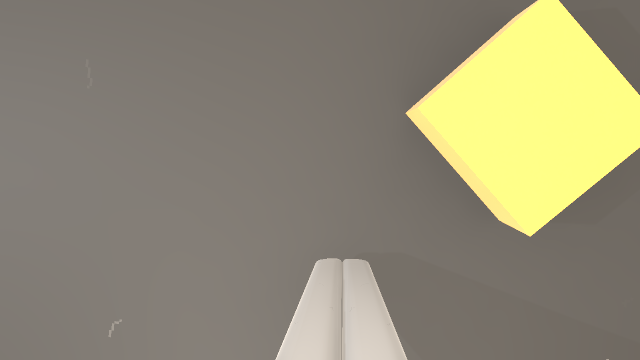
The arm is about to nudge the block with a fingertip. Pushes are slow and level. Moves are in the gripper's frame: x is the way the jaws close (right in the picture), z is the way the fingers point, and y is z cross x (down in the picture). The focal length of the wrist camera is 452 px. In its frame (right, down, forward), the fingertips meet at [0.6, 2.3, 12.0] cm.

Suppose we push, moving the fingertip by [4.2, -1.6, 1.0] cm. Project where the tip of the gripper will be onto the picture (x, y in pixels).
[507, 196]

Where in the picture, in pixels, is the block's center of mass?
[521, 118]

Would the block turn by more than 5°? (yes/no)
yes

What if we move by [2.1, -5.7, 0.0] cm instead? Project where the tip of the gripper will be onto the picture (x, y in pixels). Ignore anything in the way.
[452, 60]
